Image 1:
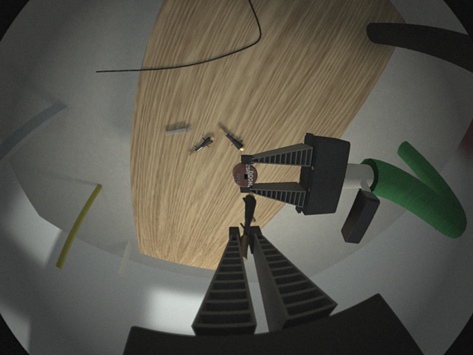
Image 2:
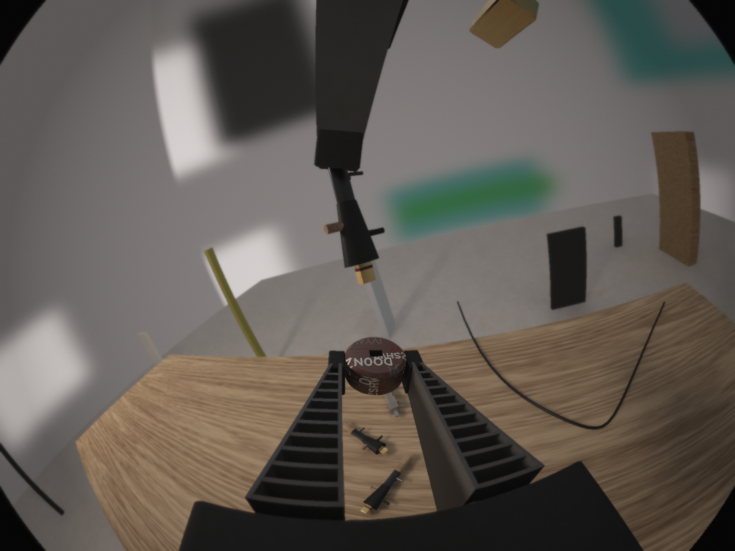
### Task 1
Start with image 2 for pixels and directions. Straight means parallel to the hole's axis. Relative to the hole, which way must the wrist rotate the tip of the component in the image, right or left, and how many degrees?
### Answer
Left, 19 degrees
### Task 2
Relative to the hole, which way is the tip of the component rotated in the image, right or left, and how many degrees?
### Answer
Right, 19 degrees
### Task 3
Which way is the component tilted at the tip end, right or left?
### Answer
Right
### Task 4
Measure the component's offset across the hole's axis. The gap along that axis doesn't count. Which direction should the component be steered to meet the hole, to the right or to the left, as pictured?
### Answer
It should be steered to the right.
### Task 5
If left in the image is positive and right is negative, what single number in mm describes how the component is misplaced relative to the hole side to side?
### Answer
+8 mm
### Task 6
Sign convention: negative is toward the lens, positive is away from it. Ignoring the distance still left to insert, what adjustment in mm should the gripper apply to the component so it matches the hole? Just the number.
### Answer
-2
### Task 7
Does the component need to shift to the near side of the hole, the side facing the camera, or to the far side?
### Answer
near
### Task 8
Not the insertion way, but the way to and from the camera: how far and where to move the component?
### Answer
2 mm closer to the camera
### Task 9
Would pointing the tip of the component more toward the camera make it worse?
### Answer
Yes
